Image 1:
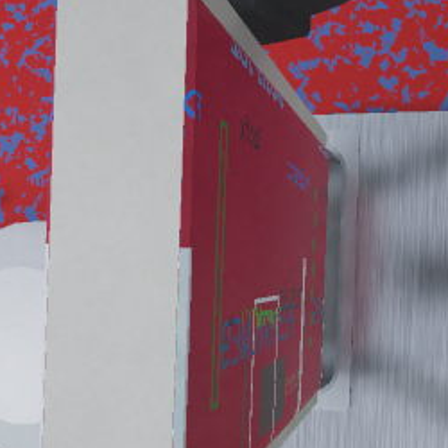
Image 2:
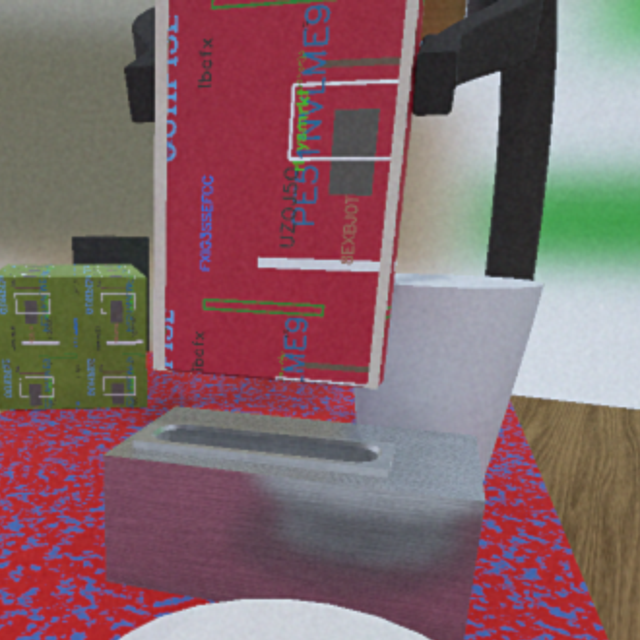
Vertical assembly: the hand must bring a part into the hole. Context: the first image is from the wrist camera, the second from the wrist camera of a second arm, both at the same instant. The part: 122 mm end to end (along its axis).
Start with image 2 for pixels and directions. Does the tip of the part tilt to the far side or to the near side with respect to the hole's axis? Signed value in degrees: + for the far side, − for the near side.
0

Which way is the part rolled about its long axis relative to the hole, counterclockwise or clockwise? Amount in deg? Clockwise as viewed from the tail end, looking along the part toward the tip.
0 degrees
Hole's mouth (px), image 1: (304, 269)
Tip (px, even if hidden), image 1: (291, 269)
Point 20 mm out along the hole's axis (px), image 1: (293, 268)
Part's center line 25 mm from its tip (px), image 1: (273, 269)
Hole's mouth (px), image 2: (263, 441)
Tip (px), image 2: (267, 374)
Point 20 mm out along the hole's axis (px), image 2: (266, 385)
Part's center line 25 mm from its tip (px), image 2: (271, 298)
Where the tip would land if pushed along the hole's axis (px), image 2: (263, 441)
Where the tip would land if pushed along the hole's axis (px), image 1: (305, 269)
